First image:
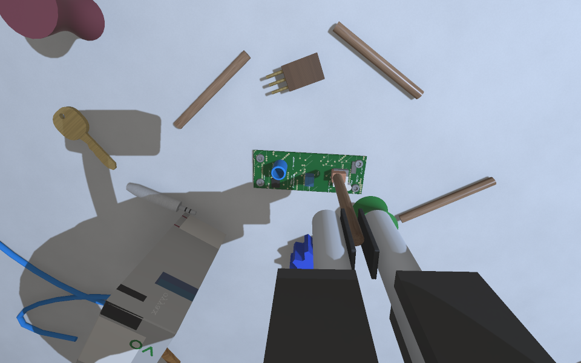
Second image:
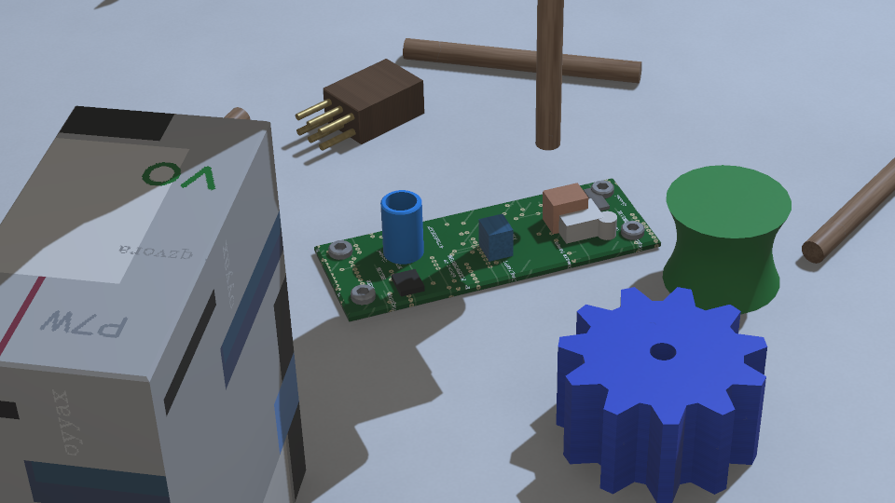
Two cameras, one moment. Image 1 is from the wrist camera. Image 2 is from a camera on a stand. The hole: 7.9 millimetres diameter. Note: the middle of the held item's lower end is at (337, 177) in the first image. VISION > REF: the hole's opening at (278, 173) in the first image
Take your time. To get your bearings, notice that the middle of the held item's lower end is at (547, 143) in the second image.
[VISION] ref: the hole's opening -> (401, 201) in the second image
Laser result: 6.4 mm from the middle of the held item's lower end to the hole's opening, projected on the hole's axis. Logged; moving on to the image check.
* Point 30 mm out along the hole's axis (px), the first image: (273, 191)
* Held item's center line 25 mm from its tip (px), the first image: (342, 193)
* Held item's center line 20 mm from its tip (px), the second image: (549, 75)
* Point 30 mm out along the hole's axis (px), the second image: (396, 99)
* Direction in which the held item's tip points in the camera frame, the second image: [0.02, 0.79, 0.61]
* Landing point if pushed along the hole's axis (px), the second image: (547, 164)
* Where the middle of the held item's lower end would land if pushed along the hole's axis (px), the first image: (336, 174)
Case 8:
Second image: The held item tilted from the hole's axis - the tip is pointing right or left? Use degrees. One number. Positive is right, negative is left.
0
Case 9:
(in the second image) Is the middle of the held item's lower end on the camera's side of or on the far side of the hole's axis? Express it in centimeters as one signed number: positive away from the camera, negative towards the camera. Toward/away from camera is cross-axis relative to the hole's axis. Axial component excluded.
1.50
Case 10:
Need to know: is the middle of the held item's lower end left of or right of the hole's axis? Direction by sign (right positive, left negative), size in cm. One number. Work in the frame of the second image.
3.69
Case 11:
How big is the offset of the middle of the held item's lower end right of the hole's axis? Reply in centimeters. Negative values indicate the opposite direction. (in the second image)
3.69
